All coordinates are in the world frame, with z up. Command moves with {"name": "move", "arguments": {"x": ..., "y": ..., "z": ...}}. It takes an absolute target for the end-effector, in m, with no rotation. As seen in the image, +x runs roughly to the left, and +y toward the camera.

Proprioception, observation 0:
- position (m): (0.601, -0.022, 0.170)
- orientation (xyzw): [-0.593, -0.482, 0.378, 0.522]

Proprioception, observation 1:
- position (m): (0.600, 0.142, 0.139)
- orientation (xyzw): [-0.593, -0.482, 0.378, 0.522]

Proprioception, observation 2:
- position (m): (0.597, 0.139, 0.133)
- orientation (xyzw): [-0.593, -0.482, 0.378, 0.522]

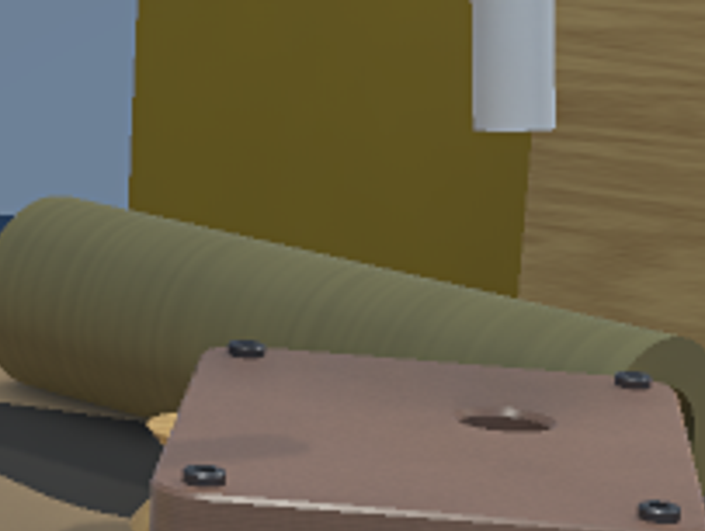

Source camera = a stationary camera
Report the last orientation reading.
[-0.593, -0.482, 0.378, 0.522]

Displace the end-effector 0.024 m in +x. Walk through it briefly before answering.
Now at (0.597, 0.139, 0.133)
Move by (0.024, 0.000, 0.000)
x: 0.597 + 0.024 = 0.621
y: 0.139 + 0.000 = 0.139
z: 0.133 + 0.000 = 0.133
Final answer: {"name": "move", "arguments": {"x": 0.621, "y": 0.139, "z": 0.133}}

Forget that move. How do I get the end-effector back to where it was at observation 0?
{"name": "move", "arguments": {"x": 0.601, "y": -0.022, "z": 0.170}}
